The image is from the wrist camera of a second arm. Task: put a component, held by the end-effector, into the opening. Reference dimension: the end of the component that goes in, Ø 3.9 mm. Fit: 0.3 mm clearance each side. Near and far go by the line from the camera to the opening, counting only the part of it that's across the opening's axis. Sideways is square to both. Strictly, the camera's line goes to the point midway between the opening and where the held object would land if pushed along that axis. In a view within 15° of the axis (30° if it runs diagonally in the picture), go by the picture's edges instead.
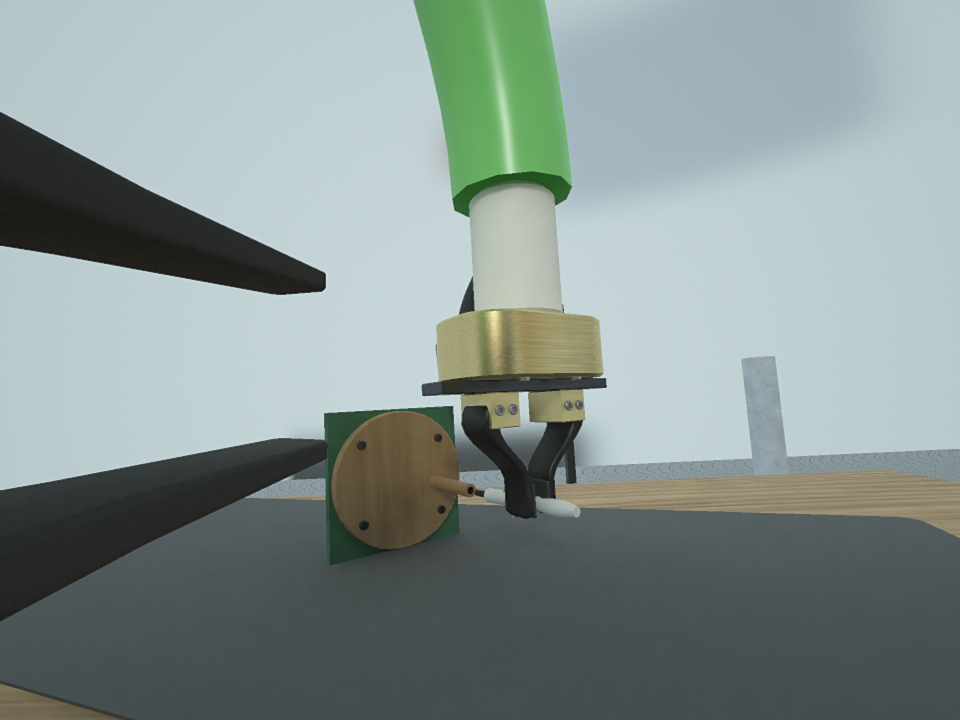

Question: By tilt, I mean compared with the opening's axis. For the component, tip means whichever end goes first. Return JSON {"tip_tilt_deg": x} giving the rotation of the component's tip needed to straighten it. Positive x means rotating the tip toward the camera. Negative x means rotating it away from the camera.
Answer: {"tip_tilt_deg": -4}

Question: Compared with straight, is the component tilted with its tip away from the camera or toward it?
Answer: It's tilted with its tip toward the camera.

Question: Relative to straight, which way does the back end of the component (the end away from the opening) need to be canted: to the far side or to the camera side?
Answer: Camera side

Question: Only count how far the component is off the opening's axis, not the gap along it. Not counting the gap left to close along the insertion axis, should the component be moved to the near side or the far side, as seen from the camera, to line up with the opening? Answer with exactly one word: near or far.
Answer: near

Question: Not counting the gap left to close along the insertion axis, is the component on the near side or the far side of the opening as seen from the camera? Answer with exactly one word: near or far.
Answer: far

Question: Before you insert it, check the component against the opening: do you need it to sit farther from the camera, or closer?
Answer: Closer

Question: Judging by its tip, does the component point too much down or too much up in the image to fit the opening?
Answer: down
